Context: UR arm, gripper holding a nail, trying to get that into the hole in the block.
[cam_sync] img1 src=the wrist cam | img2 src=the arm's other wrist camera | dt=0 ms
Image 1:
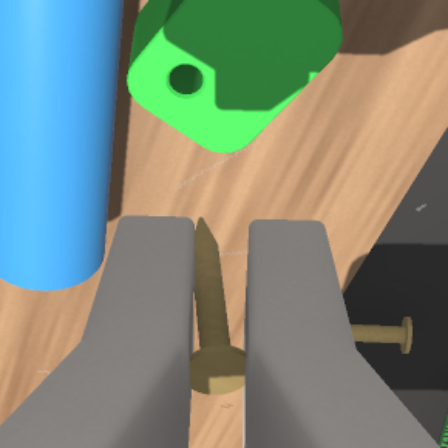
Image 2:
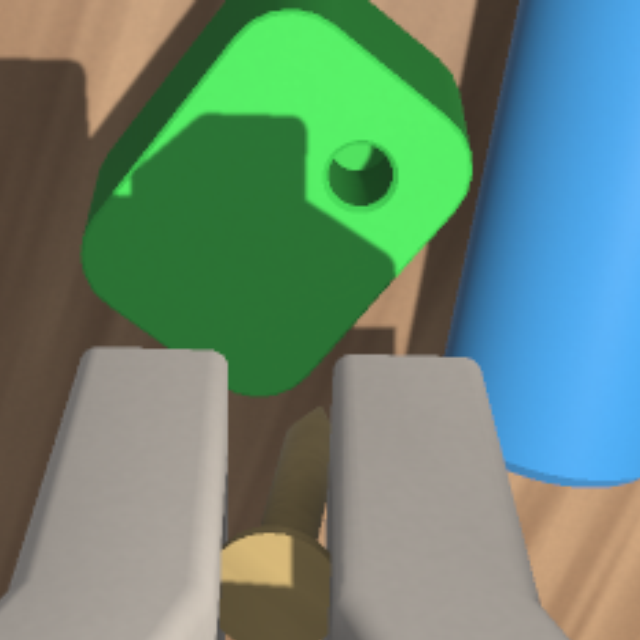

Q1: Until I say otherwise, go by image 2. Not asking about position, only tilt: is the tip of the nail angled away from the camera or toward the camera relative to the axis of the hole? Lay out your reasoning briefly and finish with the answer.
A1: Tip at x=319, y=410
20 mm back along its center line: x=289, y=532
If it were straight, that would be at x=321, y=546
The difference has a component of 14.9 px toward the camera
At about 12.81 px/mm, that's 14.9 / 12.81 = 1.2 mm
Its tail end leans asin(1.2 / 20) = 3° that way, so its tip points away from the camera
Final answer: away
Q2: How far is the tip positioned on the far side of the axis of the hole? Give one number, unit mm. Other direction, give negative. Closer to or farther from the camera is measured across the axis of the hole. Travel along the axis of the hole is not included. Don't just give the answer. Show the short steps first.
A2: Image 2: tip at x=319, y=410, hole at x=360, y=177
Image 1: tip at x=200, y=218, hole at x=185, y=81
Let g be the gap along the axis, d the offset away from image 2's camera, and s the offset to the right in image 2
s ≈ -4.0 mm
In image 2 it looks 16.8 mm out along the axis: 0.35 g + 0.94 d + 0.03 s = 16.8
In image 1 it looks 18.6 mm out along the axis: 0.53 g - 0.84 d + 0.12 s = 18.6
Solving: g = 40.6 mm, d = 2.9 mm
Final answer: 2.9
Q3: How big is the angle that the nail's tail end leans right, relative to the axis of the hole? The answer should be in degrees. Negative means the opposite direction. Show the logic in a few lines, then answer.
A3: Tip at x=319, y=410
20 mm back along its center line: x=289, y=532
If it were straight, that would be at x=321, y=546
The difference has a component of 31.1 px left
At about 14.89 px/mm, that's 31.1 / 14.89 = 2.1 mm
Its tail end leans asin(2.1 / 20) = 6° that way, so its tip points right
Final answer: -6
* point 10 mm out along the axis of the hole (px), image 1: x=183, y=114
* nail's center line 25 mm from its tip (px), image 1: x=215, y=351
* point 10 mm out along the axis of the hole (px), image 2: x=363, y=218
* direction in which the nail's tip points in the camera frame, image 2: [0.12, -0.52, 0.85]
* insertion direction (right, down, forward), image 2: [0.01, -0.57, 0.82]
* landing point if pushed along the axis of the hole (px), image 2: x=318, y=209
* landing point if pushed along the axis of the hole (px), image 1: x=208, y=65
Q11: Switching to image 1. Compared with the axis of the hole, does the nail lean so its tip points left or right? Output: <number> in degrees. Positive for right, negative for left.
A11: -6
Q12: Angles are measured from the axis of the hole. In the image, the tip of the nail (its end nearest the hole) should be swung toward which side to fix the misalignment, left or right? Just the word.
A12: right
